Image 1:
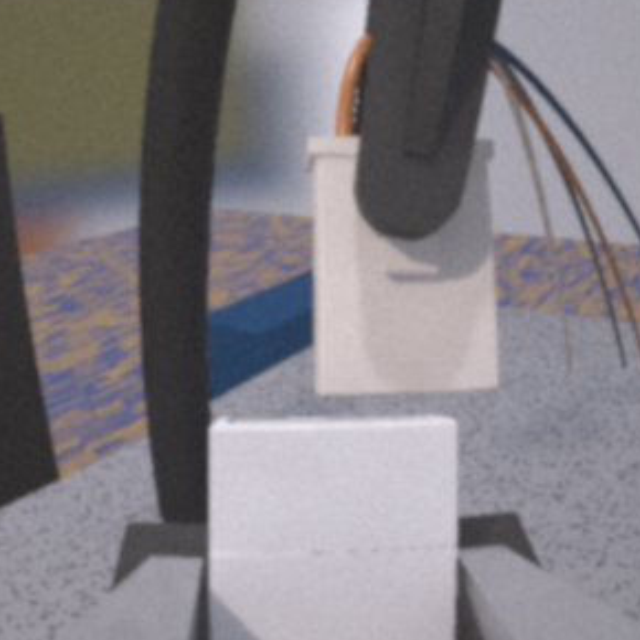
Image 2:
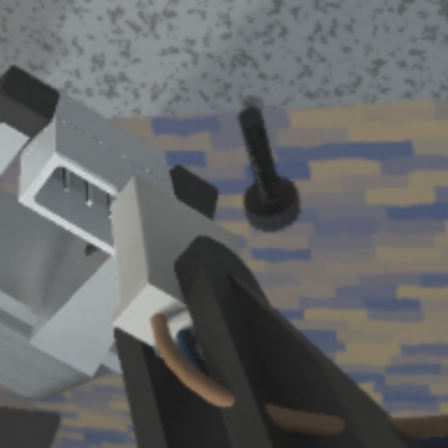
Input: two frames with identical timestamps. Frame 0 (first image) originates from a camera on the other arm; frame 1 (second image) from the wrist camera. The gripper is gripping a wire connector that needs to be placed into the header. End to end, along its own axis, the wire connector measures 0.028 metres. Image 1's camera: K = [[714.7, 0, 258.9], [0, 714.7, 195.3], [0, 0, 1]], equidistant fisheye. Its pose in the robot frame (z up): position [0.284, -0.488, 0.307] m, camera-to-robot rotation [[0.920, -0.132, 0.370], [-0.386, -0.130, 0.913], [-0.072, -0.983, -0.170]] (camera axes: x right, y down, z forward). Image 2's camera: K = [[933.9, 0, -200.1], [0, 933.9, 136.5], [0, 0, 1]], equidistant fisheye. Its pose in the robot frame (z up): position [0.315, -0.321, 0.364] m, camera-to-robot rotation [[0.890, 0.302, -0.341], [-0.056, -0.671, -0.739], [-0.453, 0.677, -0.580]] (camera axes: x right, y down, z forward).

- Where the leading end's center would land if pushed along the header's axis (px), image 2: (173, 213)
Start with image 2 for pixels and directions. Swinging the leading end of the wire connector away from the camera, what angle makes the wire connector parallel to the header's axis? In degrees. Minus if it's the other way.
0
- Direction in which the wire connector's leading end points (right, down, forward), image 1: [0.00, 0.97, -0.25]
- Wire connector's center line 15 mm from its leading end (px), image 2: (186, 280)
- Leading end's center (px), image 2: (174, 221)
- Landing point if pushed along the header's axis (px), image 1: (407, 414)
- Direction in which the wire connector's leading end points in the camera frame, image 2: [0.23, -0.44, 0.87]
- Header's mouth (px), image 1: (330, 420)
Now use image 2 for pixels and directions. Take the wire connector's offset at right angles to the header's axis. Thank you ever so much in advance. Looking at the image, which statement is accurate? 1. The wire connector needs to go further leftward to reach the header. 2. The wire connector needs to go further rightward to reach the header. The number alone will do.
1
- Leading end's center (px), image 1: (406, 393)
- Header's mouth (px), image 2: (101, 215)
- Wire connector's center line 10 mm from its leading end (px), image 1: (404, 304)
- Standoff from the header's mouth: 0.23 cm
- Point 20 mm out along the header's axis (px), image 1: (327, 225)
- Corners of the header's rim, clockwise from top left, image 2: (58, 163), (169, 229), (140, 263), (31, 200)
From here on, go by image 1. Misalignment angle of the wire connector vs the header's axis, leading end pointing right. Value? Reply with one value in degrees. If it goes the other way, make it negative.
0
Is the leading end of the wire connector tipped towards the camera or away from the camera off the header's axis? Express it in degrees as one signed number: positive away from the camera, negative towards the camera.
0
